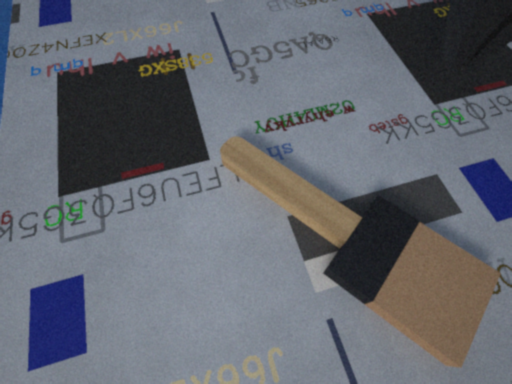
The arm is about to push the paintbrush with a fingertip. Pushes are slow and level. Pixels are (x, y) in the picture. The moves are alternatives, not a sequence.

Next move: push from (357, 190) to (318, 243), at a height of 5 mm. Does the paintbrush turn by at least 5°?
Yes.

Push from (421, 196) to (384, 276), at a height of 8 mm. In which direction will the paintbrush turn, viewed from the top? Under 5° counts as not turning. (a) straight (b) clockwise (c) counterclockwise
b

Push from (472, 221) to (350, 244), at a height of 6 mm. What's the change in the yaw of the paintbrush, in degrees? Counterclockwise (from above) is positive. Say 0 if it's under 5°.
-13

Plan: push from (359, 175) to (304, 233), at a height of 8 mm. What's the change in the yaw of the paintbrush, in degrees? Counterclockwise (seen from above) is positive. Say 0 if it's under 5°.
26

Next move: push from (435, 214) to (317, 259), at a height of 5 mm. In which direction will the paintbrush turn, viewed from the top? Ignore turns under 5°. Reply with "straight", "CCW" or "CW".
CW
